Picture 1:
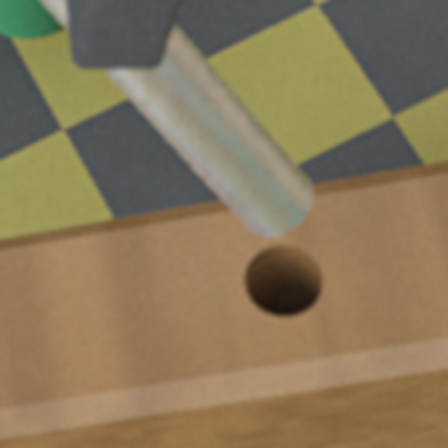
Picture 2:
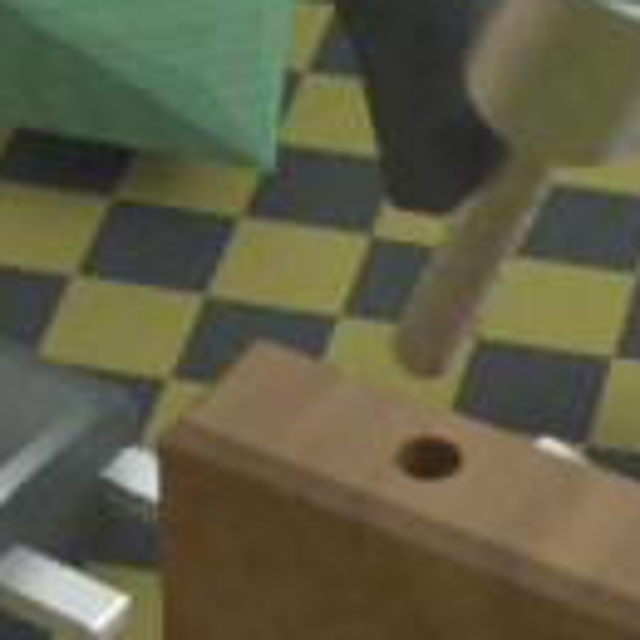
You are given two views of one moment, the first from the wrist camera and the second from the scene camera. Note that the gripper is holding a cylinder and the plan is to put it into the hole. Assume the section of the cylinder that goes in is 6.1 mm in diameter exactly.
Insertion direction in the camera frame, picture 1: [0.23, 0.47, 0.85]
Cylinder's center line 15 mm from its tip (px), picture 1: (185, 98)
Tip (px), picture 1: (280, 205)
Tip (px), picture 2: (423, 349)
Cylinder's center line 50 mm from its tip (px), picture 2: (561, 83)
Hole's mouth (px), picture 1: (283, 280)
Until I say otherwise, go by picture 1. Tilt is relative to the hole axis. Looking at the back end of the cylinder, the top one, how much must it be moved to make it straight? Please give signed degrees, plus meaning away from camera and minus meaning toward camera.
-15°
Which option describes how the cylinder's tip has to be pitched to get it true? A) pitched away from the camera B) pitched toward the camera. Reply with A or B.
A
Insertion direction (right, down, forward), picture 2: [0.00, 0.73, 0.68]
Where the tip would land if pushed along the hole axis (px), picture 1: (283, 267)
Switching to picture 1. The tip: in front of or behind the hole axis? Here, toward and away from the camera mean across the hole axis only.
Behind
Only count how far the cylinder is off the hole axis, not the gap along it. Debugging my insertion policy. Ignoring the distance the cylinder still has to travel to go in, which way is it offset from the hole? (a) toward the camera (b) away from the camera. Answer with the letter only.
b
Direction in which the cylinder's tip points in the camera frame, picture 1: [0.61, 0.59, 0.53]
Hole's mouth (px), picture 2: (428, 458)
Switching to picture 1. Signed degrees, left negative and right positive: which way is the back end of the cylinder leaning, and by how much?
-26°
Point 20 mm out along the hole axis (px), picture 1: (278, 188)
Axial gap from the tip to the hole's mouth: 13.6 mm
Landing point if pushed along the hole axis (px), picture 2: (419, 464)
